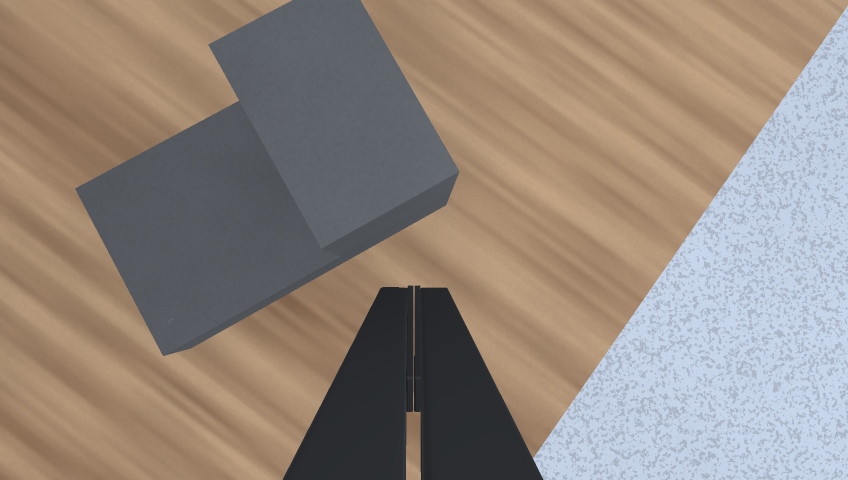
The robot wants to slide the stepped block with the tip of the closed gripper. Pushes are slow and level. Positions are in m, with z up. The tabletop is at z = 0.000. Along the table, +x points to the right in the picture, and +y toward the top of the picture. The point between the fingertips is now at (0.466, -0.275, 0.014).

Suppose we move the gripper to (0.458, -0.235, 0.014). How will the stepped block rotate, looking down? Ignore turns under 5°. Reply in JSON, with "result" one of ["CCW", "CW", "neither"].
{"result": "CCW"}

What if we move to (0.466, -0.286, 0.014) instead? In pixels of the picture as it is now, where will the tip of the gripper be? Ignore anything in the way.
(414, 346)

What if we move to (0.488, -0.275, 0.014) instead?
(502, 302)

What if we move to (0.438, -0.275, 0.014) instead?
(307, 302)

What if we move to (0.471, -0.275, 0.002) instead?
(431, 300)

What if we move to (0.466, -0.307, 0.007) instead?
(413, 422)
